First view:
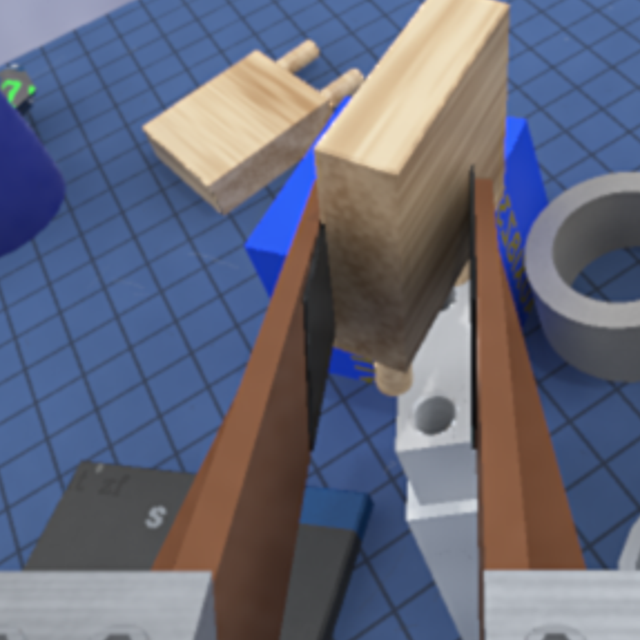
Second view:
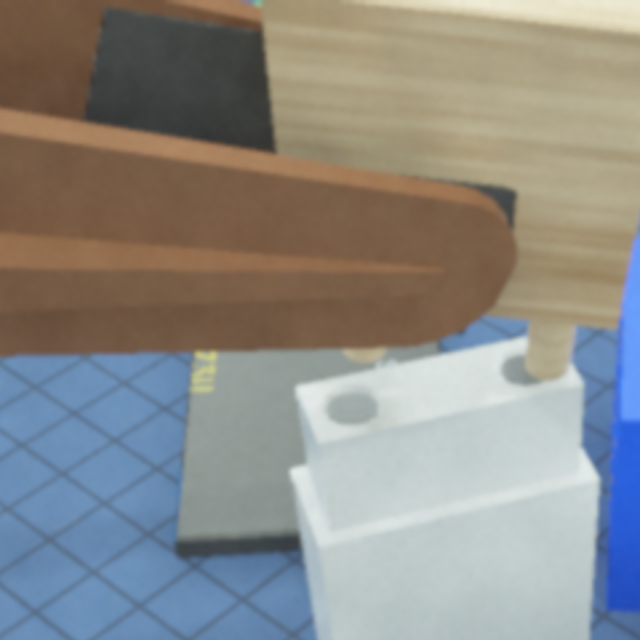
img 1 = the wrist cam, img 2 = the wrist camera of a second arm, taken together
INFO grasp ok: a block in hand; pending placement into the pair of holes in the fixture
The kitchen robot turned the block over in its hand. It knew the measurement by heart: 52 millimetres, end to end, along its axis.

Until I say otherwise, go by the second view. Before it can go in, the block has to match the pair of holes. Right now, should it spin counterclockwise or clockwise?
counterclockwise

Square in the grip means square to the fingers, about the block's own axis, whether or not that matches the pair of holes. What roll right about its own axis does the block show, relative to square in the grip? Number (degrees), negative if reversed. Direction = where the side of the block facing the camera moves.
-23.2

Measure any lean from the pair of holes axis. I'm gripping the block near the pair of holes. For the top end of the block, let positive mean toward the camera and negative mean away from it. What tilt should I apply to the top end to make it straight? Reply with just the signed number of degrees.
-12.5

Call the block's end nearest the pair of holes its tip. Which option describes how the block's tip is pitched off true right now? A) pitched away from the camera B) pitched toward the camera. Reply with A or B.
A

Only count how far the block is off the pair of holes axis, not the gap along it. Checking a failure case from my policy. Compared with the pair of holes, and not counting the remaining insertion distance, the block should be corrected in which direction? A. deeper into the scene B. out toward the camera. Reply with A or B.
B

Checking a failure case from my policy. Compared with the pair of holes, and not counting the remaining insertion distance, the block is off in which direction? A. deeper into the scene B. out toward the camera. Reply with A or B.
A

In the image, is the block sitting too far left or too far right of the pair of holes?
Right

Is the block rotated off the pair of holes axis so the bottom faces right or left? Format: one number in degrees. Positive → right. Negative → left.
-3.1
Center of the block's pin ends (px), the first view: (426, 326)
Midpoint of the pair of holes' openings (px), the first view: (435, 350)
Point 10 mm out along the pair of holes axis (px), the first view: (419, 309)
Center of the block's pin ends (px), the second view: (456, 357)
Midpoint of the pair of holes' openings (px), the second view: (440, 385)
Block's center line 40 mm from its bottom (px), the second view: (468, 82)
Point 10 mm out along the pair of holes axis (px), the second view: (436, 317)
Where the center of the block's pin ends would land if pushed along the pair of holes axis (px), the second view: (456, 377)
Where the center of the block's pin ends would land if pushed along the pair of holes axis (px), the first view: (430, 338)

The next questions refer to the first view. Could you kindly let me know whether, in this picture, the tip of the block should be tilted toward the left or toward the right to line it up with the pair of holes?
The tip should be tilted toward the right.

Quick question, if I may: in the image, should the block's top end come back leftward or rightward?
It should come back 12.1° leftward.

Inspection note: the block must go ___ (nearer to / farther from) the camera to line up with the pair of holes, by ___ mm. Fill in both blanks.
Nearer to, 3 mm

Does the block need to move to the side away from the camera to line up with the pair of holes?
No
